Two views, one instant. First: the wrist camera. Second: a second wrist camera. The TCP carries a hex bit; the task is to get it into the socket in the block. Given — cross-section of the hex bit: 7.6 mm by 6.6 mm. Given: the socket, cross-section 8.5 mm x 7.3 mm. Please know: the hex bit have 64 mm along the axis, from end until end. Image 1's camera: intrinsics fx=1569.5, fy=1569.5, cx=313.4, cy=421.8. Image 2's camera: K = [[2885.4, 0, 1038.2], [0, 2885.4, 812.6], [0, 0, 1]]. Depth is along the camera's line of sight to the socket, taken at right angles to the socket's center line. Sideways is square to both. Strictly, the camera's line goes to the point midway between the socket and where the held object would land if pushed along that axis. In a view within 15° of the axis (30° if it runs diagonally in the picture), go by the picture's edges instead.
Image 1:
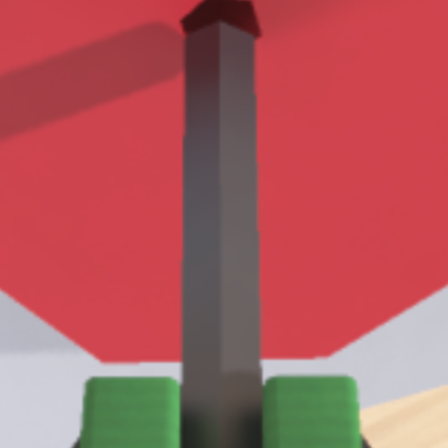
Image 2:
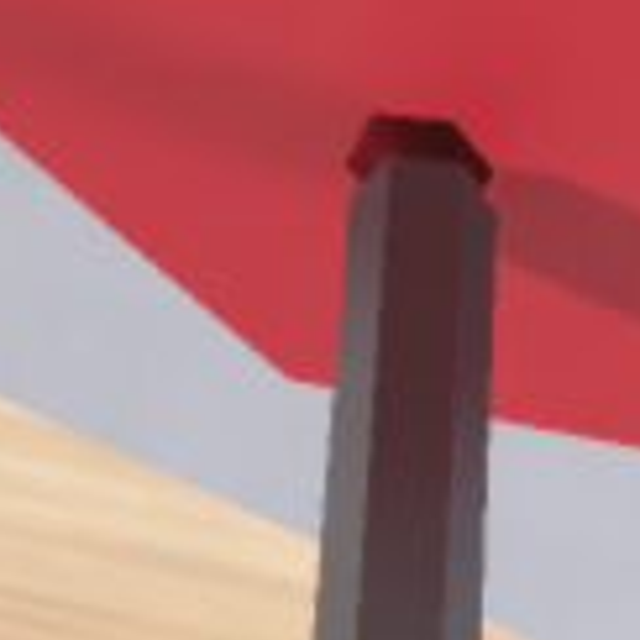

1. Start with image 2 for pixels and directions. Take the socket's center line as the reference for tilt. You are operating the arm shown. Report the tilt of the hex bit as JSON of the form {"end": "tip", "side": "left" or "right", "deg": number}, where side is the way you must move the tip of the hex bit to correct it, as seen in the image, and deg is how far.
{"end": "tip", "side": "right", "deg": 11}
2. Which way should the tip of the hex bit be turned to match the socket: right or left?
Right
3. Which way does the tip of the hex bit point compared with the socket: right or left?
Left
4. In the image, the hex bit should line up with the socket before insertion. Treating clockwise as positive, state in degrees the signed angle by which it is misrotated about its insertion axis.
+13°
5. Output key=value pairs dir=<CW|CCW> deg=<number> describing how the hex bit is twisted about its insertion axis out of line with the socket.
dir=CW deg=13
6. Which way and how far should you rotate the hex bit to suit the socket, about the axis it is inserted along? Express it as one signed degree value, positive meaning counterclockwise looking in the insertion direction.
+13°
